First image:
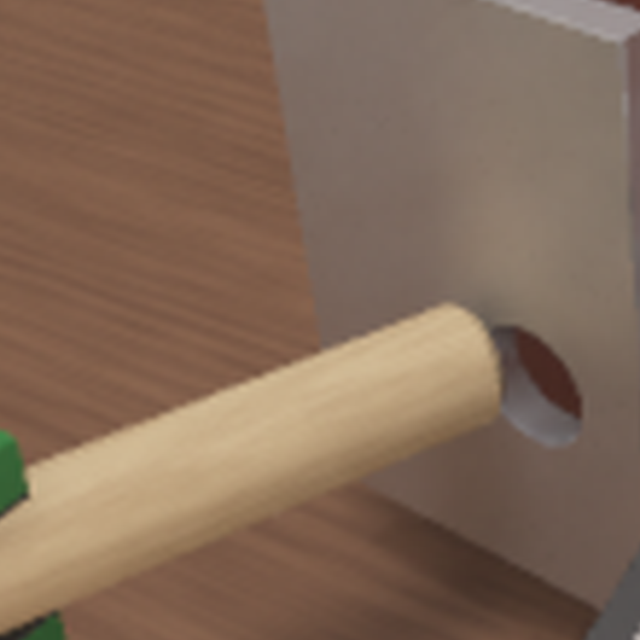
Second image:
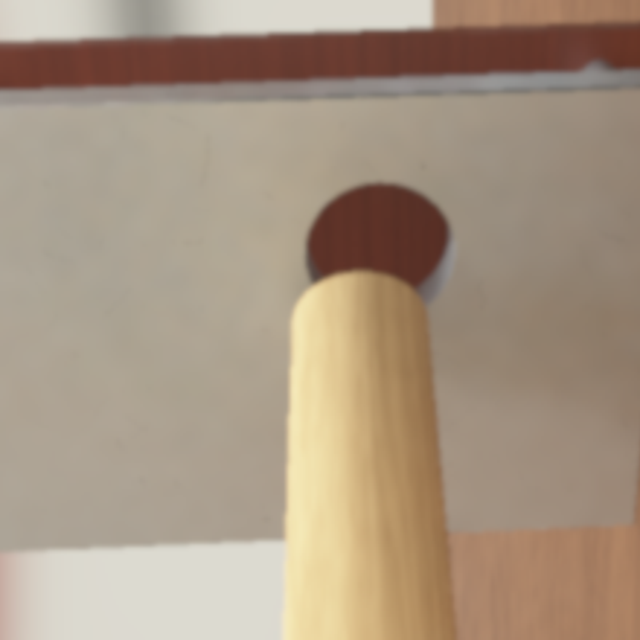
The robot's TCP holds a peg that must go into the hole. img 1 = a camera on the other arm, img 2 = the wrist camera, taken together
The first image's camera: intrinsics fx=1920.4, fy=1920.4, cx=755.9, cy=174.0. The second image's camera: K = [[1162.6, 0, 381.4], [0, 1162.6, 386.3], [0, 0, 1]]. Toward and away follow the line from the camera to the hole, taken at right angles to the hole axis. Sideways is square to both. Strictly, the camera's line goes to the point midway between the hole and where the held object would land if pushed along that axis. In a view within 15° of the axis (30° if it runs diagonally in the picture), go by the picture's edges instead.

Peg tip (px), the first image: (479, 358)
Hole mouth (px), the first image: (530, 385)
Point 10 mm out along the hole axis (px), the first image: (485, 418)
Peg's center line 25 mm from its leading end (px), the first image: (331, 419)
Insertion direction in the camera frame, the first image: [0.59, -0.42, 0.69]
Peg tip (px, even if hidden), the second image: (360, 314)
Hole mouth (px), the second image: (380, 254)
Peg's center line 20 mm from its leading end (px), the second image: (363, 417)
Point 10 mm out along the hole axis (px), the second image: (383, 283)
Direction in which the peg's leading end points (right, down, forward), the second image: [-0.03, -0.72, 0.69]
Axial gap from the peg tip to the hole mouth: 2.3 mm
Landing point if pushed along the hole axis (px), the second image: (360, 307)
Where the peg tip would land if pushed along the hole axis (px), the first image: (489, 351)
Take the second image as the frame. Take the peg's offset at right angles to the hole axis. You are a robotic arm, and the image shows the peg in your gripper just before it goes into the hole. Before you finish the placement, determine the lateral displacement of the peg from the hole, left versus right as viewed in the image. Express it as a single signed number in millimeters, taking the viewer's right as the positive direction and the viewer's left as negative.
-3.6 mm
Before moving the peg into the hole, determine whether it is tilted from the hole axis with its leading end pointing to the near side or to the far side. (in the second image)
Near side
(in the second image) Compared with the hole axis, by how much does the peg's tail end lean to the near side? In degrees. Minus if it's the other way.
-16
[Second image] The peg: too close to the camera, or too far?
Too far
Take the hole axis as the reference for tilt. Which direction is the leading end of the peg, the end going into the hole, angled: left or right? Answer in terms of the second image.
right
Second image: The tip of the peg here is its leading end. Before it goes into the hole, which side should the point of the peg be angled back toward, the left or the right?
It should be angled back toward the left.
